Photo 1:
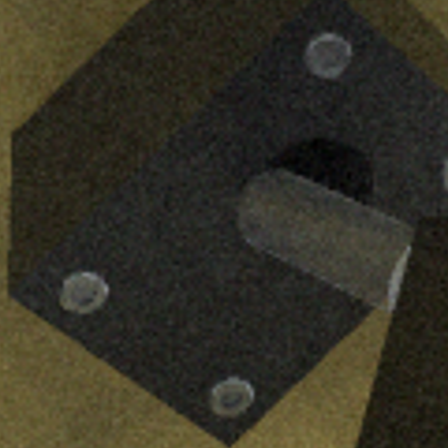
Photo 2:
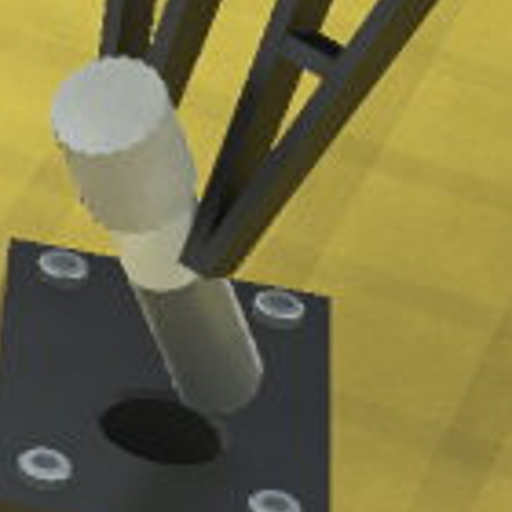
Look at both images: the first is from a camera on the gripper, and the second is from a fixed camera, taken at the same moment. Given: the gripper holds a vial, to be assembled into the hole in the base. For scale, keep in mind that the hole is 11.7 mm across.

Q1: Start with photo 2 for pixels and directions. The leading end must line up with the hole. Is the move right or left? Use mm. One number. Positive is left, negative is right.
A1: 4
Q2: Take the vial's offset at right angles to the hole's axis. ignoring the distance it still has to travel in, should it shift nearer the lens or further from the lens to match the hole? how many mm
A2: nearer the lens, 4 mm
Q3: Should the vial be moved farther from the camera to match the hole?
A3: No
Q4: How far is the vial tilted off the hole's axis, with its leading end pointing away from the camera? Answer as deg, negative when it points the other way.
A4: 28.8
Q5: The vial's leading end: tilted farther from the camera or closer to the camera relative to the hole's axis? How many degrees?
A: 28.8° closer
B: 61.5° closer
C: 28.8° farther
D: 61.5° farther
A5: C
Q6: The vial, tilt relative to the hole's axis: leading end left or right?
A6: right
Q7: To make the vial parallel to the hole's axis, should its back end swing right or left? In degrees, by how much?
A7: 19.8° right
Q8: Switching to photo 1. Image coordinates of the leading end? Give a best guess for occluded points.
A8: (264, 205)
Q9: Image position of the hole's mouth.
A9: (315, 189)
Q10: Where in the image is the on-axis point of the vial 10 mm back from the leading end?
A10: (329, 236)
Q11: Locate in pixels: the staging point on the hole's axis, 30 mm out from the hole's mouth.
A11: (367, 338)
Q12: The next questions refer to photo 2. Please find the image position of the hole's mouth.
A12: (162, 426)
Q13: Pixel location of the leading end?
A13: (220, 380)
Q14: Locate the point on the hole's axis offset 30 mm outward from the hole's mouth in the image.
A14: (225, 160)
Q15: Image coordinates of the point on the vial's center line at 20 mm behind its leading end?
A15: (174, 266)
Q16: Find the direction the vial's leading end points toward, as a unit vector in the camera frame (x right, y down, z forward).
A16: [0.26, 0.53, 0.81]
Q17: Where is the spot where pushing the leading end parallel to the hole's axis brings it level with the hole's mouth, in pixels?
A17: (212, 413)
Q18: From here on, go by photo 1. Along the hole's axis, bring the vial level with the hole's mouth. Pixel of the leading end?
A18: (259, 188)
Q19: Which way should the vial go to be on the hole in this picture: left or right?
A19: right
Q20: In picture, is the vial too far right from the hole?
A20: No
